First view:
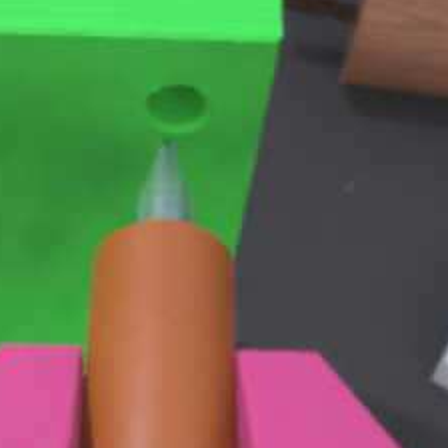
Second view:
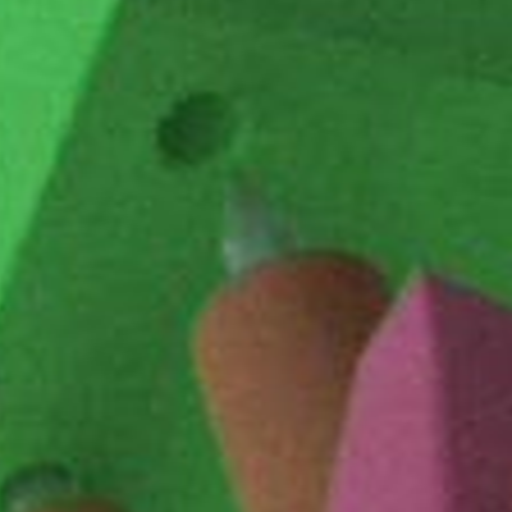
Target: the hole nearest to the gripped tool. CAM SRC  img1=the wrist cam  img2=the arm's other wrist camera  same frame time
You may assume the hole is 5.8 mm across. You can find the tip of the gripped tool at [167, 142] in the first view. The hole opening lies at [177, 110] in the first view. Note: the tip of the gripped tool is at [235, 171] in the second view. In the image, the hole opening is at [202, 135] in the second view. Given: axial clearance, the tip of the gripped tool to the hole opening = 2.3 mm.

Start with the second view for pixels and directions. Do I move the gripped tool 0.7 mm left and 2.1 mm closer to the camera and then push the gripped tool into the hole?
Not yet. Swing the gripped tool's rear end 6 degrees right and 5 degrees farther from the camera, pivoting on its tip. Then make that move, and guide it straight in.
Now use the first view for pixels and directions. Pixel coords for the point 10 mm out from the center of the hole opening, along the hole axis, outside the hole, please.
[176, 197]
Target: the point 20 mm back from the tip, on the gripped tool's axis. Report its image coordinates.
[162, 308]
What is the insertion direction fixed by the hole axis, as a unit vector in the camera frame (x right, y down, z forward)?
[0.03, -0.93, 0.36]
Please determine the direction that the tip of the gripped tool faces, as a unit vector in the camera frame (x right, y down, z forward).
[0.04, -0.87, 0.49]
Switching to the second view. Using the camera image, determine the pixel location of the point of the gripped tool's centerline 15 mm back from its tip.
[293, 324]
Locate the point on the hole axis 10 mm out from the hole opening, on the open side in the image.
[258, 233]
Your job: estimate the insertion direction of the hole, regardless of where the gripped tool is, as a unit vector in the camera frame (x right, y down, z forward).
[-0.41, -0.75, 0.53]
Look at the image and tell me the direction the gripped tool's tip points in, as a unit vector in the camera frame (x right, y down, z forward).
[-0.29, -0.75, 0.60]
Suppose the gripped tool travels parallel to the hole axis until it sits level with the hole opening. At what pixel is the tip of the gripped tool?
[223, 150]
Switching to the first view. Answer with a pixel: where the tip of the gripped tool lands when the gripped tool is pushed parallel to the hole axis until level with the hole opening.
[167, 123]
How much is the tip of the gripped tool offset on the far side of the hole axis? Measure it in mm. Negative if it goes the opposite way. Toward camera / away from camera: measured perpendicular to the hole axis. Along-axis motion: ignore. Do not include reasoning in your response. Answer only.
1.9
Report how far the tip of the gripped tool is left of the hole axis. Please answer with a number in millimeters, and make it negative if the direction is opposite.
1.0
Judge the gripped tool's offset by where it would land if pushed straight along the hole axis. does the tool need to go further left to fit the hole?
no
